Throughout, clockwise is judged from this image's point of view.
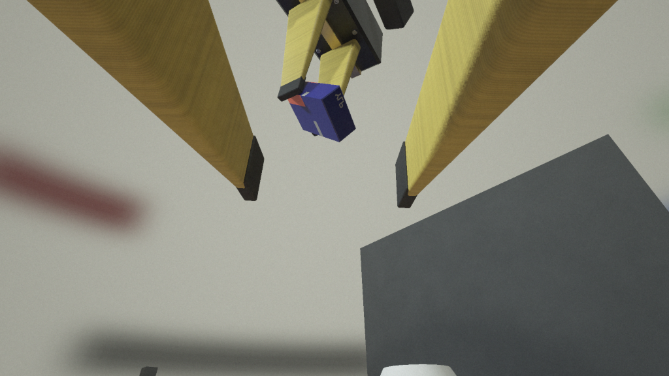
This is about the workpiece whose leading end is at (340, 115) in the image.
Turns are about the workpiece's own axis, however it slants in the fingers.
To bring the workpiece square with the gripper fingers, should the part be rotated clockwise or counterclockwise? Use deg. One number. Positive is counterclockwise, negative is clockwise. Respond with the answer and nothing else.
17
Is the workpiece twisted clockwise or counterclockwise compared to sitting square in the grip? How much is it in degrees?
17° clockwise
